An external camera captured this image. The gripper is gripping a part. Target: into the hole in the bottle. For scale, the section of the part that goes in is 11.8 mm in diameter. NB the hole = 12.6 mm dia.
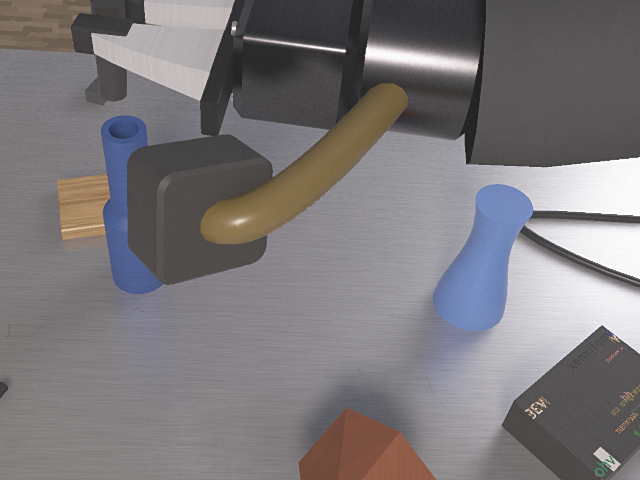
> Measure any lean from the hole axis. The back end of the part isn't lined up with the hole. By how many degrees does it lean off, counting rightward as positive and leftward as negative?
+3°
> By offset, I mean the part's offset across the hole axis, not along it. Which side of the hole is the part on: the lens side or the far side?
the lens side
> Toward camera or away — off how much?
3 mm toward the camera.
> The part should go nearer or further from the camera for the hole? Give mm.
Further, 3 mm.
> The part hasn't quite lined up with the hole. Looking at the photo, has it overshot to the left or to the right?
It has overshot to the left.
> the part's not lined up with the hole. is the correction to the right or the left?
to the right
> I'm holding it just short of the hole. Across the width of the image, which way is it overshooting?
To the left.
